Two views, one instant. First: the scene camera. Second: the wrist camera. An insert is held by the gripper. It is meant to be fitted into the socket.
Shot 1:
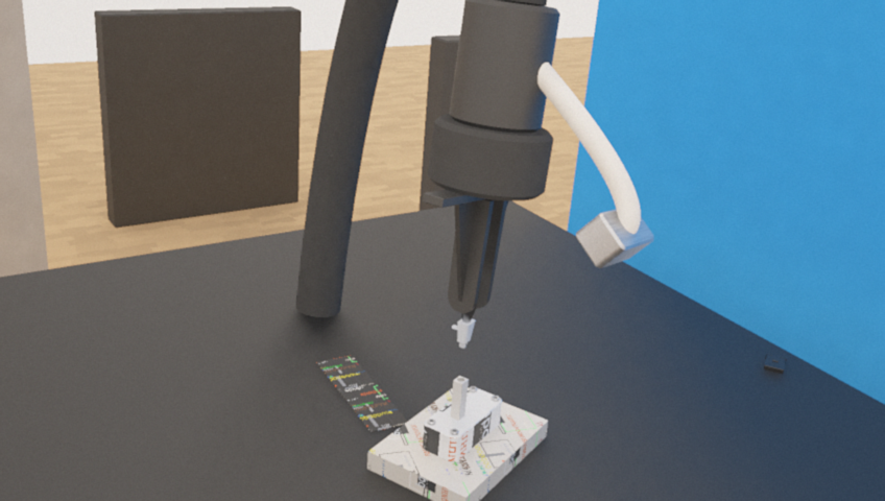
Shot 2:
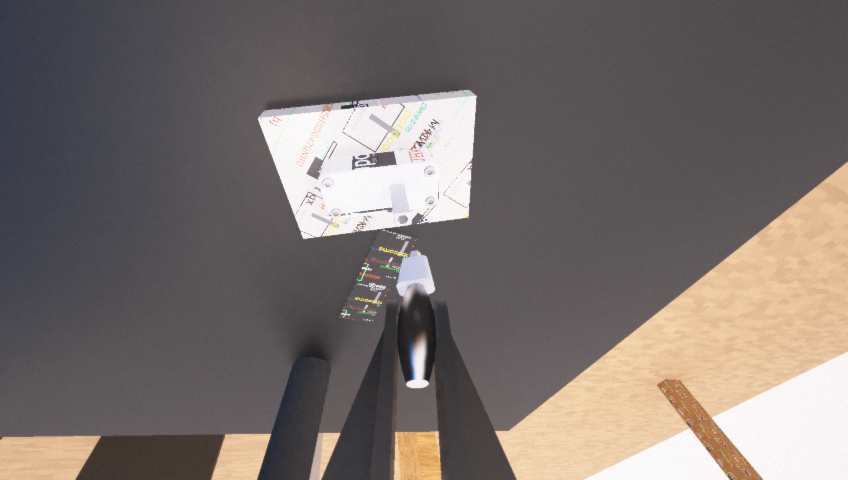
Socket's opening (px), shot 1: [460, 379]
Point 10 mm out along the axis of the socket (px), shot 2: [405, 231]
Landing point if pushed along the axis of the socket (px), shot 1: [459, 381]
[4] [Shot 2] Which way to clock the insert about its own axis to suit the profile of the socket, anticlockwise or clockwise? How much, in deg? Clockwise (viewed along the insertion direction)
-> Hard to tell from this view: probably between 25° clockwise and 3° anticlockwise. I'd look again from closer, or from another side.
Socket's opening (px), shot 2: [402, 219]
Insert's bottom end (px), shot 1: [462, 346]
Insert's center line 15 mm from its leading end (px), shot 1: [465, 326]
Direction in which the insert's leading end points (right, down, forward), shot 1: [-0.13, 0.95, 0.28]
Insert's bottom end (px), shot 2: [415, 254]
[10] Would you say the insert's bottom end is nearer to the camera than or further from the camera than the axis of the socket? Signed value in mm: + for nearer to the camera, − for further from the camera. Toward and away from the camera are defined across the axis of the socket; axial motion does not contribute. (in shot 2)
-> 0.0
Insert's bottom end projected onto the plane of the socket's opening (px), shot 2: [407, 218]
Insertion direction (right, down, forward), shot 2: [-0.14, -0.63, 0.77]
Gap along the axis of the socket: 28.0 mm
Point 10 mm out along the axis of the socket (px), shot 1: [462, 367]
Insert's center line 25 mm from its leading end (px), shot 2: [416, 299]
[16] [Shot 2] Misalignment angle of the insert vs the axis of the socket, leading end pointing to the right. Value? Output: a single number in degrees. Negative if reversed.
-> 7
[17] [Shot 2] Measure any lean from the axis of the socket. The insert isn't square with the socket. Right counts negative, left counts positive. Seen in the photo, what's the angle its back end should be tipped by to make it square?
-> -7°
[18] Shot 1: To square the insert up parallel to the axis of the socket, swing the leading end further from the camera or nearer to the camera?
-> Further
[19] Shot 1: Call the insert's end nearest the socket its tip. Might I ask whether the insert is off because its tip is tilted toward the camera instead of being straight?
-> Yes
